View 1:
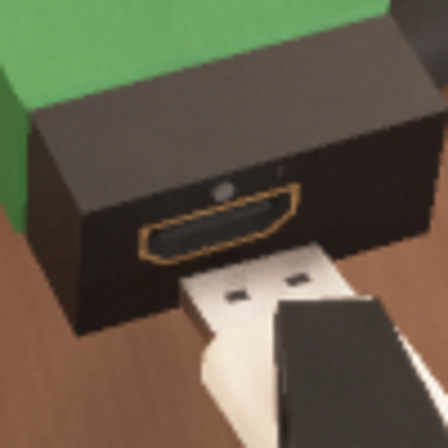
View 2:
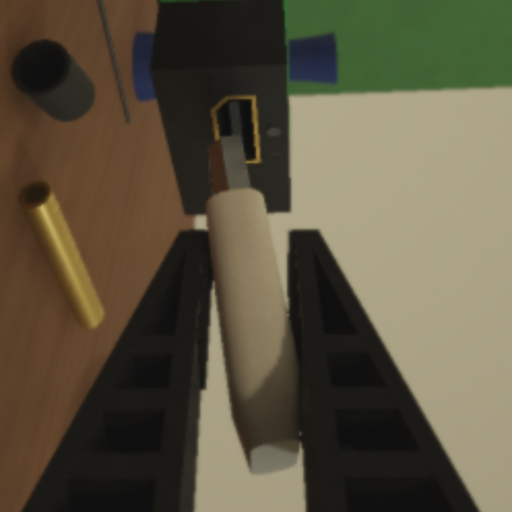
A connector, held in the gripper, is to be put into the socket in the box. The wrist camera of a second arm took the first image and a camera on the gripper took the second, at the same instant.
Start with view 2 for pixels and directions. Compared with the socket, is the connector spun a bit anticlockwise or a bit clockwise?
clockwise
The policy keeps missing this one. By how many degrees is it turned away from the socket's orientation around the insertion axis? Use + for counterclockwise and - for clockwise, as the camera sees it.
-3.3°
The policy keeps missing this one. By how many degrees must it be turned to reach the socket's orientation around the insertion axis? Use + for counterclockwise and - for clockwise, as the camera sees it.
3.3°
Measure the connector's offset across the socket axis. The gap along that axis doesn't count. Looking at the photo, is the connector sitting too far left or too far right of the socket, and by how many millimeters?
Too far left, 1.5 mm
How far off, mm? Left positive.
1.5 mm
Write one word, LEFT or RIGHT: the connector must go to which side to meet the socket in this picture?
RIGHT
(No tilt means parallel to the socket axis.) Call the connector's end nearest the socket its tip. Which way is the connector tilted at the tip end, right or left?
Left
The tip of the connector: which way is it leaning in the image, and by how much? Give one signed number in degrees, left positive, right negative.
9.6°
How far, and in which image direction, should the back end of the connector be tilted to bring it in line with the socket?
9.6° to the left
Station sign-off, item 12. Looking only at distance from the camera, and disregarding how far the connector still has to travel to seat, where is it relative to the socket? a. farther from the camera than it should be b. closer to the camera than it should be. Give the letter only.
a
